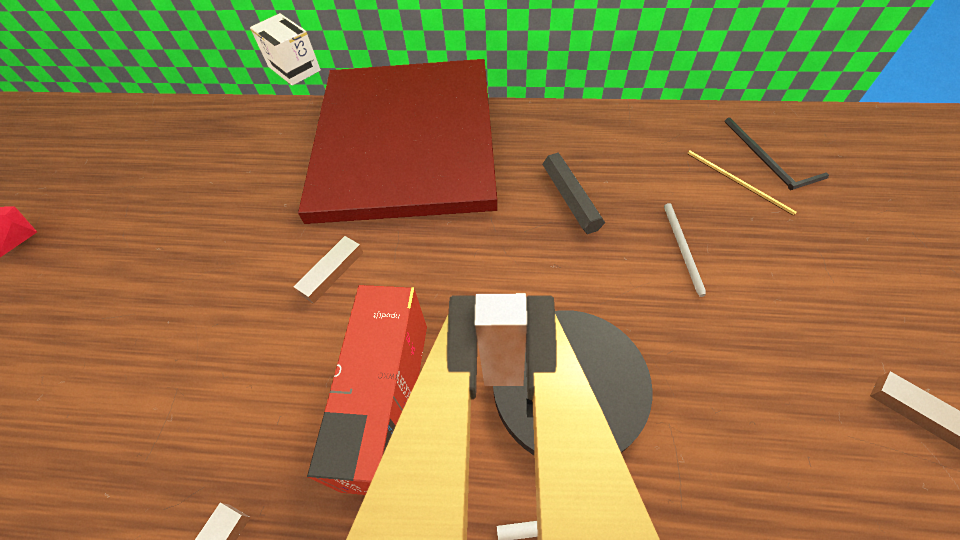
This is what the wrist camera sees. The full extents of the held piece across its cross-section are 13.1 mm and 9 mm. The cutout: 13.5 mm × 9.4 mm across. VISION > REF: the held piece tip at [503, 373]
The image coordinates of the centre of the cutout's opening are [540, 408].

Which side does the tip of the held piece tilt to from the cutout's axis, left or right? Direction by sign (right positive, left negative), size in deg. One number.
1
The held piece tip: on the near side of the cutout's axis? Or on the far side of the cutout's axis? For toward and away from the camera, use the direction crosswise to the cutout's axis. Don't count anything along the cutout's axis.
near side
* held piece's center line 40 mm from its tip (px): [501, 319]
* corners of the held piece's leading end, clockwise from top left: [484, 360], [522, 360], [523, 386], [484, 385]
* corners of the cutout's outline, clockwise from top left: [526, 398], [552, 398], [554, 417], [526, 417]
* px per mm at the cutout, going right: 2.0
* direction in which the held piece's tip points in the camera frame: [0.06, 0.55, 0.83]
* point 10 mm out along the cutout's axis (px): [541, 401]
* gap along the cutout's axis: 81.4 mm
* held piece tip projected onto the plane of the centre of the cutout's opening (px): [504, 433]
